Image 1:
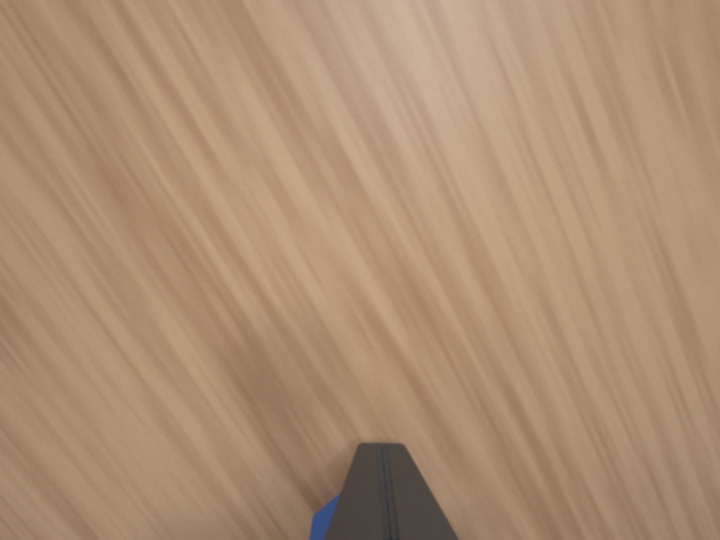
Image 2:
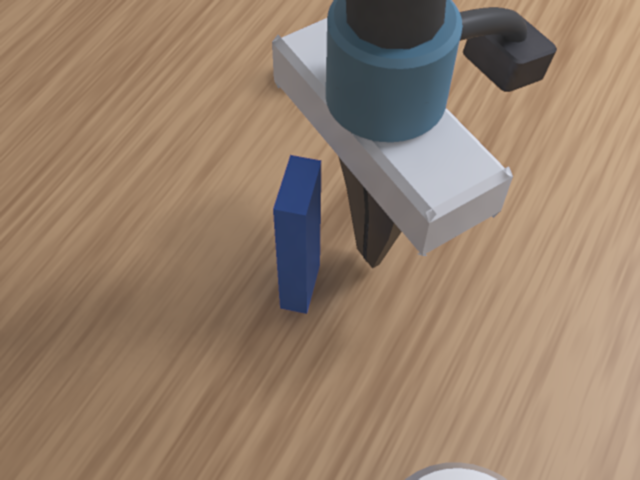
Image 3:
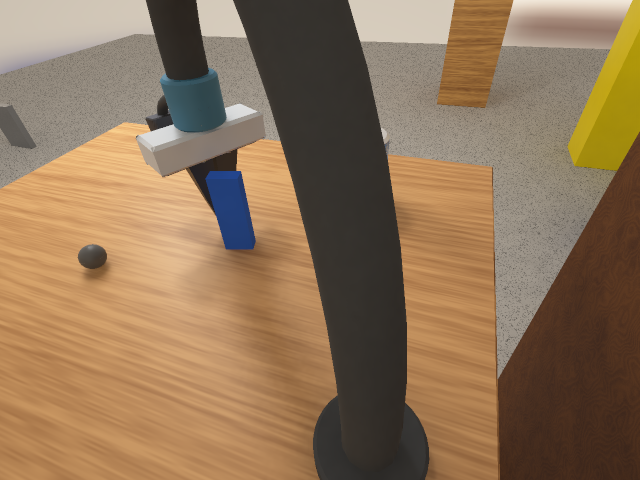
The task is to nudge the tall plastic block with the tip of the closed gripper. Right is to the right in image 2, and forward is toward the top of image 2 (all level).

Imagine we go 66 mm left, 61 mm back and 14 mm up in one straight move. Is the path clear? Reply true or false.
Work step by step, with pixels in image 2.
Path of the gripper's tip: (367, 258) to (263, 330)
Height above the table: 7 mm to 20 mm
After 19 mm, a finger hits the tall plastic block at (320, 160).
Answer: false
